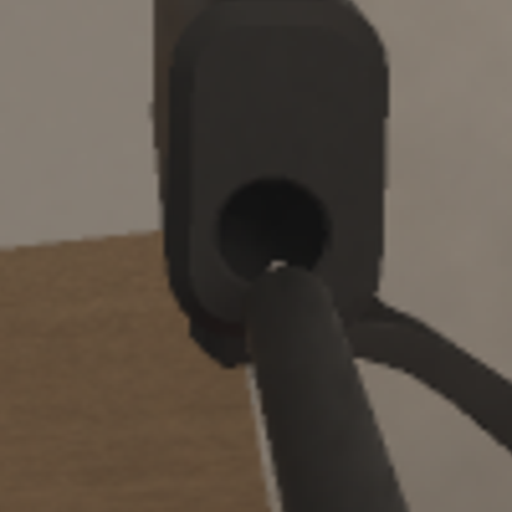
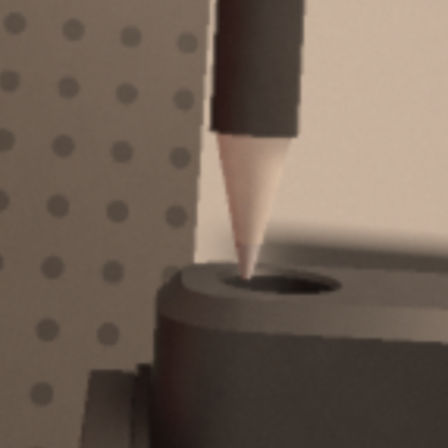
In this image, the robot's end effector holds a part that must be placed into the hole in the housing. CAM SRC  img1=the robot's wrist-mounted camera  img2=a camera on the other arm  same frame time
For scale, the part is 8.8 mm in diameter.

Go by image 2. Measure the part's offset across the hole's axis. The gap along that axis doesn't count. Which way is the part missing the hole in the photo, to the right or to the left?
It's missing it to the left.
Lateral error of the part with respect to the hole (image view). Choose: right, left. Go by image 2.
Left
